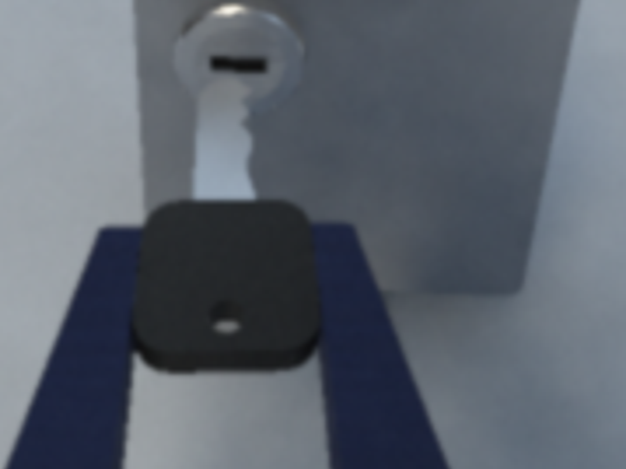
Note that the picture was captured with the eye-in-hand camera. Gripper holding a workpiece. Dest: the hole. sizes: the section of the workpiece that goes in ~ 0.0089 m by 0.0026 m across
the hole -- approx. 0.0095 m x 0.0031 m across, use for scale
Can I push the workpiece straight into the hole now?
Not yet. Tilt the workpiece's rear end 4° to the left, pivoting on its leading end. Shift the workpiece 2 mm to the right and 1 mm nearer to the camera. Then guide it straight in.
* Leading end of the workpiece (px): [227, 85]
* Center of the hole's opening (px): [239, 64]
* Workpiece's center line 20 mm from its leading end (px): [227, 178]
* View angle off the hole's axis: 37°
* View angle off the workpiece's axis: 39°
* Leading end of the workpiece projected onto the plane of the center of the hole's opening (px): [228, 70]
